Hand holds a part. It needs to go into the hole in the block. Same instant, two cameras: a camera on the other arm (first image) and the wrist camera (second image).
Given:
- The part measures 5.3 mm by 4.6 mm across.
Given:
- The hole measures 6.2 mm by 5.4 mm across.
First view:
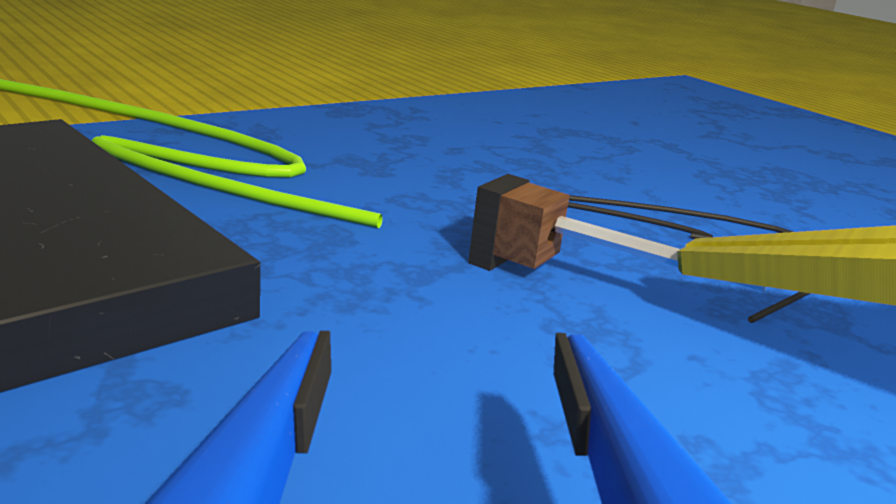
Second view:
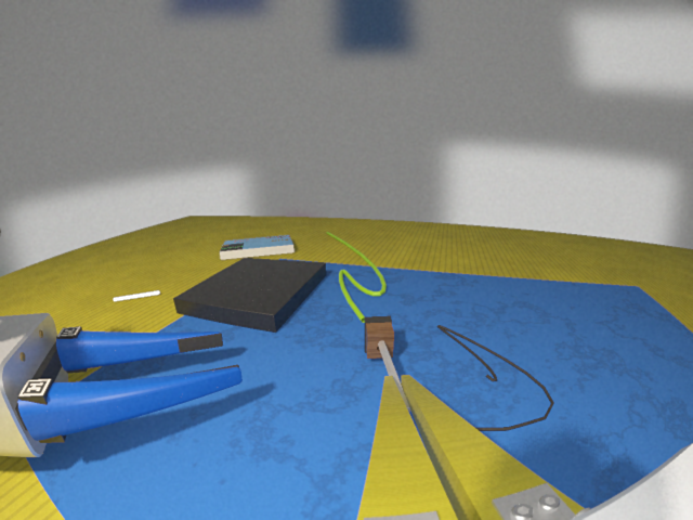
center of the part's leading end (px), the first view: (557, 223)
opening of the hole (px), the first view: (551, 235)
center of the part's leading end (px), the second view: (381, 343)
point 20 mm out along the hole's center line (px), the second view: (384, 365)

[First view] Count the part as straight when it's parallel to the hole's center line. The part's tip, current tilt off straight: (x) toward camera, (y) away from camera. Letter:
x

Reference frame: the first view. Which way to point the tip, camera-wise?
Away from the camera.
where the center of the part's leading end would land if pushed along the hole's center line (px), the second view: (381, 342)

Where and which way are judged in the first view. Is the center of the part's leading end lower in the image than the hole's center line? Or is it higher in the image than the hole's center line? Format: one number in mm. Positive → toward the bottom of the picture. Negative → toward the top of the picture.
-4.1

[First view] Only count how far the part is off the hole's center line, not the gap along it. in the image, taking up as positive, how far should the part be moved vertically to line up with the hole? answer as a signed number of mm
-4.1 mm
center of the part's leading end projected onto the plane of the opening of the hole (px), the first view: (554, 222)
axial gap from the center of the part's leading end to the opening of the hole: 1.0 mm
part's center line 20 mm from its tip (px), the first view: (618, 240)

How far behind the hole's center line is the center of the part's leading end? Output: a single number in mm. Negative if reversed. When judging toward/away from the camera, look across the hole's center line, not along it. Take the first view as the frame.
-1.6

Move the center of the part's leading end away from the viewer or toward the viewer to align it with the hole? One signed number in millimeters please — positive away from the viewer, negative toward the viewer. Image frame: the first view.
1.6
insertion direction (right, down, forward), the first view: [-0.83, -0.30, 0.47]
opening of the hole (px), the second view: (381, 348)

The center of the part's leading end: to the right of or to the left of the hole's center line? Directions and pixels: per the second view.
right
